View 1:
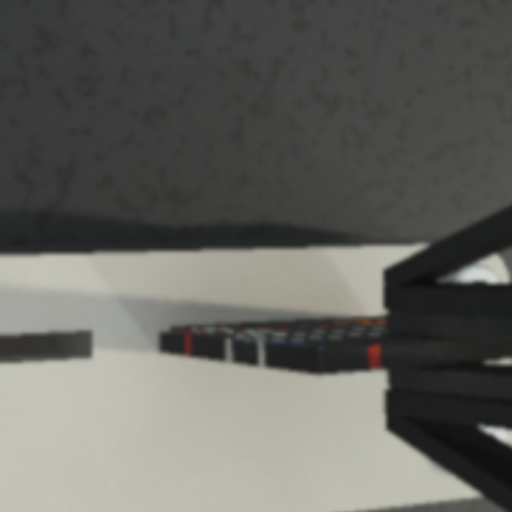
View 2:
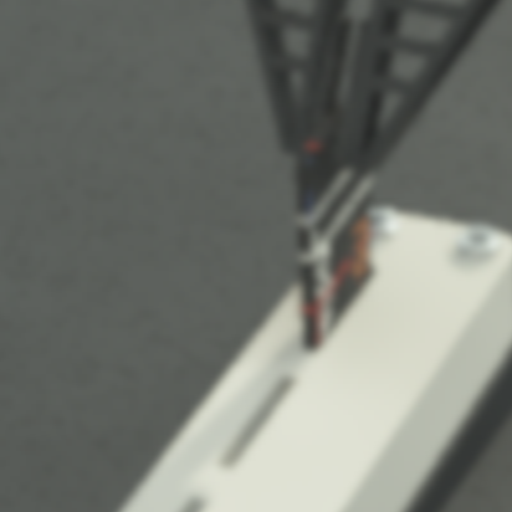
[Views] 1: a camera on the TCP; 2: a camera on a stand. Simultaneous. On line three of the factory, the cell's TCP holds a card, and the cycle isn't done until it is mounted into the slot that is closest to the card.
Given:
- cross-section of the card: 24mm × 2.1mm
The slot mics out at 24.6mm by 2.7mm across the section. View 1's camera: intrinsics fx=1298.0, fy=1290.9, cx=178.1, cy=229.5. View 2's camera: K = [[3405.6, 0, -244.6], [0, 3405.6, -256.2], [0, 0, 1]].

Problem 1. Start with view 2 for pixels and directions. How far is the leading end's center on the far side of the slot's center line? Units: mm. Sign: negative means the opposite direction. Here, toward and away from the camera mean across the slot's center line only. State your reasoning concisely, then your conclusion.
View 2: leading end at [337, 310], slot at [342, 306]
View 1: leading end at [269, 334], slot at [282, 333]
Let g be the gap along the axis, d the offset away from view 2's camera, and s the offset to the right in view 2
s ≈ -0.7 mm
In view 2 it looks -0.6 mm out along the axis: 0.85 g + 0.52 d = -0.6
In view 1 it looks -1.4 mm out along the axis: 0.47 g + 0.78 d + 0.41 s = -1.4
Solving: g = 0.3 mm, d = -1.6 mm
Answer: -1.6
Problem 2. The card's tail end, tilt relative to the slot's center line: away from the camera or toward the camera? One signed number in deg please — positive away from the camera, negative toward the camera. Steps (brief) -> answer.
Leading end at [337, 310]
30 mm back along its center line: [332, 134]
If it were straight, that would be at [329, 133]
The difference has a component of 1.4 px toward the camera
At about 3.33 px/mm, that's 1.4 / 3.33 = 0.4 mm
Its tail end leans asin(0.4 / 30) = 1° that way, so its leading end points away from the camera
Answer: -1
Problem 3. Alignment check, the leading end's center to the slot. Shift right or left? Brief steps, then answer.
Leading end at [337, 310], slot at [342, 306]
Gap along the axis ≈ 0.3 mm
Pushed straight in, it lands at [338, 312]
Its miss has a component of 4.5 px left
Scale that way ≈ 6.8 px/mm
Offset = 4.5 / 6.8 = 0.7 mm
Answer: right
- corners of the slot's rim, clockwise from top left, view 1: [170, 326], [386, 315], [387, 341], [171, 354]
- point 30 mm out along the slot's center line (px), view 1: [459, 342]
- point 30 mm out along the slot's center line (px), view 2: [333, 129]
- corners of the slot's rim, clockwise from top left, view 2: [363, 264], [380, 268], [320, 350], [302, 346]
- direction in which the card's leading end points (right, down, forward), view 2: [0.09, 0.92, 0.38]
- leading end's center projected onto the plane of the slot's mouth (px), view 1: [268, 334]
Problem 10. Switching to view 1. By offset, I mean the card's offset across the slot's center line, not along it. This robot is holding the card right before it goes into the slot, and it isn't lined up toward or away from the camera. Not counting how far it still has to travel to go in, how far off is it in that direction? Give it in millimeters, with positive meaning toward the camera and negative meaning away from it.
+1.7 mm
